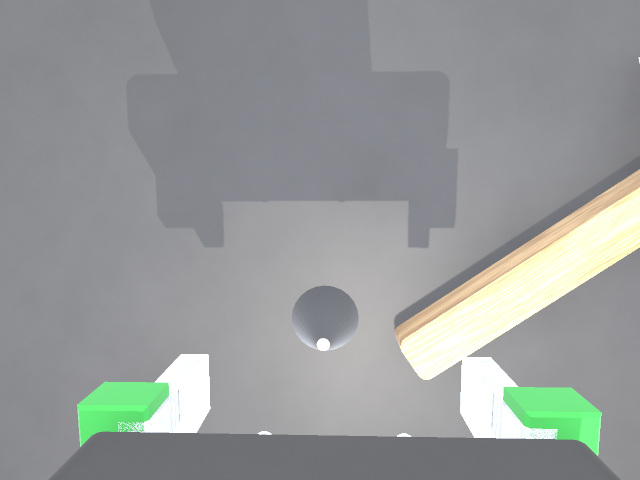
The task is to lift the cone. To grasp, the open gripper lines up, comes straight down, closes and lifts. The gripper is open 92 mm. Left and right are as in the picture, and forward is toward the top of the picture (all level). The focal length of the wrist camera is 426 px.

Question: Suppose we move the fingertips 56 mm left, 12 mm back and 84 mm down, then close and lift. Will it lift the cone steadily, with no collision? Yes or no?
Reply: No

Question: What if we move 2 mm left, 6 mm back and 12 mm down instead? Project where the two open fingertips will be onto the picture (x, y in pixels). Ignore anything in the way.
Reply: (212, 383) and (445, 386)

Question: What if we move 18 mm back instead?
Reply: (211, 427) and (458, 431)

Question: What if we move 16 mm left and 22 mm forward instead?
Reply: (163, 323) and (416, 325)

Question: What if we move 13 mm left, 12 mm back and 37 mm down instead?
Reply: (205, 369) and (406, 372)

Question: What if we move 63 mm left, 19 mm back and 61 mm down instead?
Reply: (125, 362) and (301, 364)

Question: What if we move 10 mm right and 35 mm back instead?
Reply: (239, 469) and (485, 473)

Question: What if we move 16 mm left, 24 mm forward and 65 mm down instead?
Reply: (215, 280) and (393, 281)
